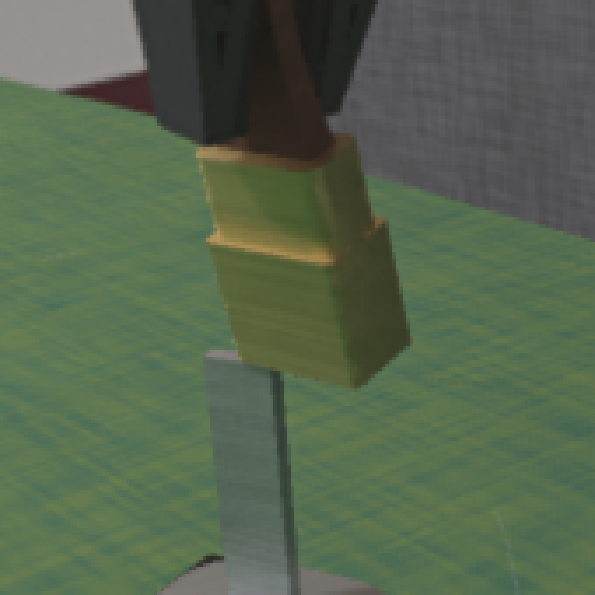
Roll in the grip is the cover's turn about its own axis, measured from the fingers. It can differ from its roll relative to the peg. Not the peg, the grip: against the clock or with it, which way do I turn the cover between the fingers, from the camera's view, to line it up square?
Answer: with

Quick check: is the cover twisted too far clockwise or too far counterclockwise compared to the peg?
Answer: clockwise

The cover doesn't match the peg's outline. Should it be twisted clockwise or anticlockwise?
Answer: anticlockwise

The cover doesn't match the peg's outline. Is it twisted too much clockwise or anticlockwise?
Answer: clockwise

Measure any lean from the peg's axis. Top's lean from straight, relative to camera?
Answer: 9.7° toward the camera.

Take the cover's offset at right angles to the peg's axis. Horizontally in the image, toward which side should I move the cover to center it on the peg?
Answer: The left.

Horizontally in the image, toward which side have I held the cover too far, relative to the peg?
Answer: The right.

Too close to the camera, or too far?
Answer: Too close.

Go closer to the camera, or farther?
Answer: Farther.

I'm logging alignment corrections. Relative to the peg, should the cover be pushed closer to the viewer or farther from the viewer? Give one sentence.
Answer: It should be pushed farther from the viewer.

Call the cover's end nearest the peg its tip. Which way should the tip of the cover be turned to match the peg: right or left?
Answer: Left

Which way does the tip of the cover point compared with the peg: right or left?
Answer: Right

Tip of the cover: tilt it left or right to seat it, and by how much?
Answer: Left by 8.3°
